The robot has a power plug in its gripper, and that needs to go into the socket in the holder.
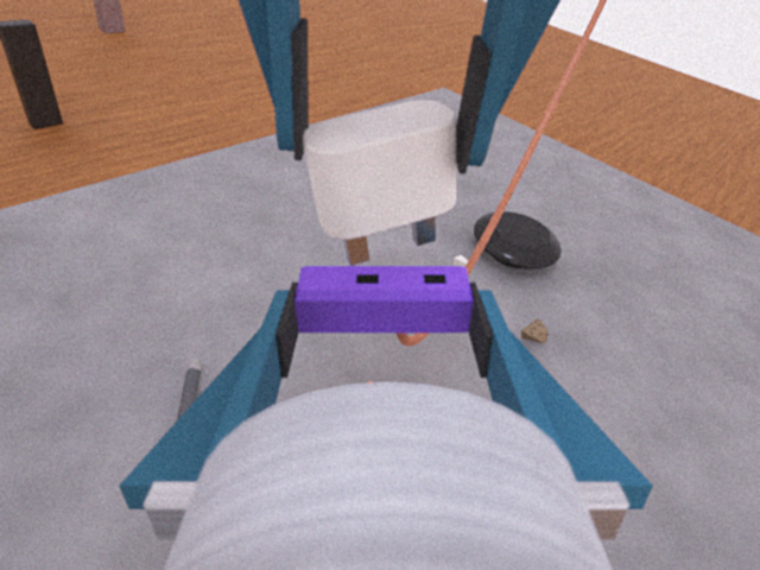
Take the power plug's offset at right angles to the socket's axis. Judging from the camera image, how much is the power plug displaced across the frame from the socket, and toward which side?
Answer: 3.2 mm toward the left
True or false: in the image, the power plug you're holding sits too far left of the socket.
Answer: True
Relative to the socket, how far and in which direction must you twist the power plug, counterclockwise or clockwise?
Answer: Twist it 19° clockwise.
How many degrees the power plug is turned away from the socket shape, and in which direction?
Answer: 19° counterclockwise
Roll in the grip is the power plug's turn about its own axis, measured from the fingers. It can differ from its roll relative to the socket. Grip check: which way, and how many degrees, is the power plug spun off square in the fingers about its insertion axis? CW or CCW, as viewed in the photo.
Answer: CCW 19°
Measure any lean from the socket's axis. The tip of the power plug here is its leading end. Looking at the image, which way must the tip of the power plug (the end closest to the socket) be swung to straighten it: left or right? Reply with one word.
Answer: left
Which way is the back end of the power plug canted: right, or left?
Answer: It's canted left.
